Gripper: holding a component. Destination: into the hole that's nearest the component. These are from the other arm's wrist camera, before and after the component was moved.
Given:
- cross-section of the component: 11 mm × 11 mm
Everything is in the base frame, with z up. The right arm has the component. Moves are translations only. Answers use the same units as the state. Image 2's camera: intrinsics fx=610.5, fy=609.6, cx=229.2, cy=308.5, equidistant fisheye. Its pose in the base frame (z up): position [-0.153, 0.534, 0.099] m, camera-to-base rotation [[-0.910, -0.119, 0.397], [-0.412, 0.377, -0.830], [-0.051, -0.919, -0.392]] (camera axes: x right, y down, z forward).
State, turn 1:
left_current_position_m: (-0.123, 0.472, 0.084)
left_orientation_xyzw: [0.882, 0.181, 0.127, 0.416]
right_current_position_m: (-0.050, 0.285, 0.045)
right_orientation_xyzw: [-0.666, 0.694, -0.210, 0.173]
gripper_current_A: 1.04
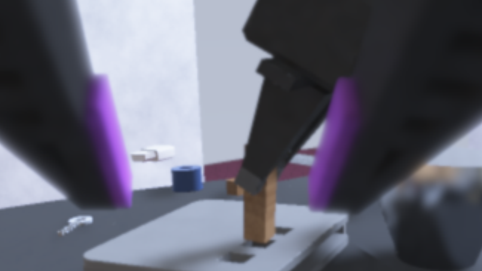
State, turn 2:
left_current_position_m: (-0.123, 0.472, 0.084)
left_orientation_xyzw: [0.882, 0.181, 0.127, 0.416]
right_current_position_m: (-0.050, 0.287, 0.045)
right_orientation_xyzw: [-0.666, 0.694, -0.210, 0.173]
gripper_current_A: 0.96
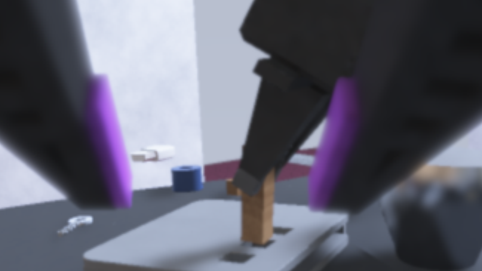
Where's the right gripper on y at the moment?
0.287

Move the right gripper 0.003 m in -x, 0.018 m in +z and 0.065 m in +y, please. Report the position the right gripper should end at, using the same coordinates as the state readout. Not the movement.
(-0.053, 0.352, 0.063)
